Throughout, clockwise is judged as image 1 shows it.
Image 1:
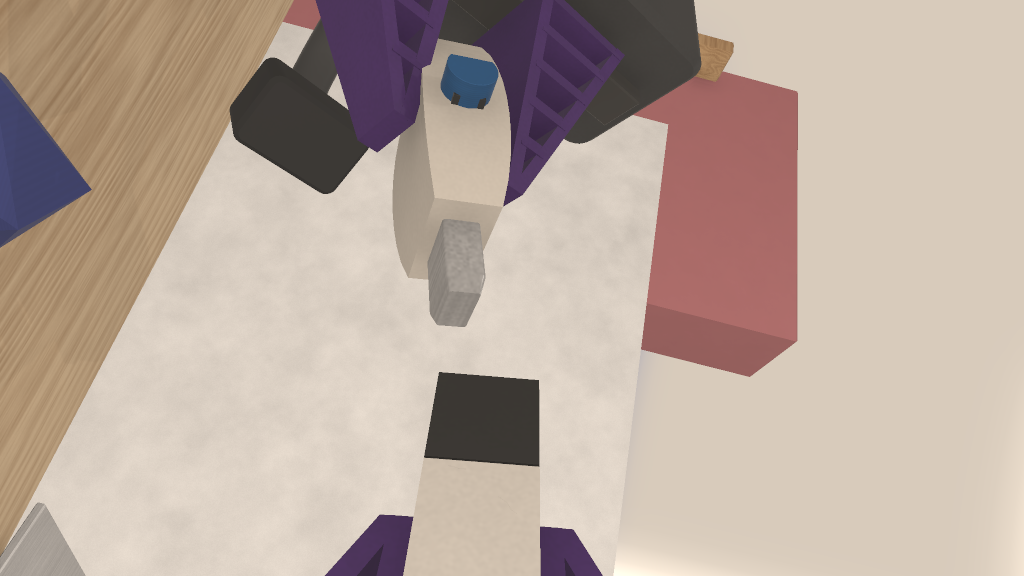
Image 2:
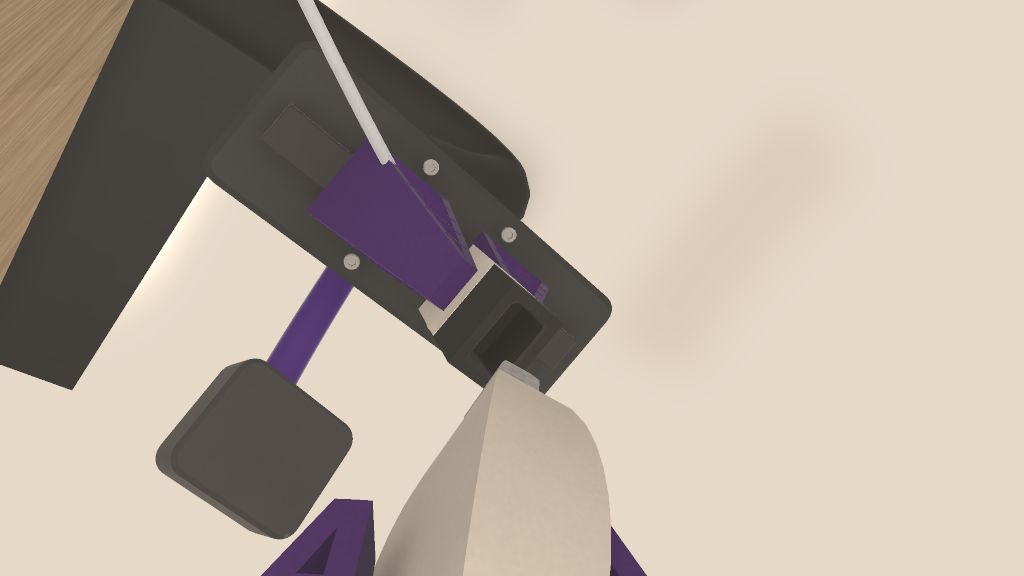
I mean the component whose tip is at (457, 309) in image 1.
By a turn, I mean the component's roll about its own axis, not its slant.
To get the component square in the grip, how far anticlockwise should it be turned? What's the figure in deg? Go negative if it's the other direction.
-26
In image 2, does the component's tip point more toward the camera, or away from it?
away
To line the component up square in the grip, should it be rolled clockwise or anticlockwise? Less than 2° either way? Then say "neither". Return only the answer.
clockwise
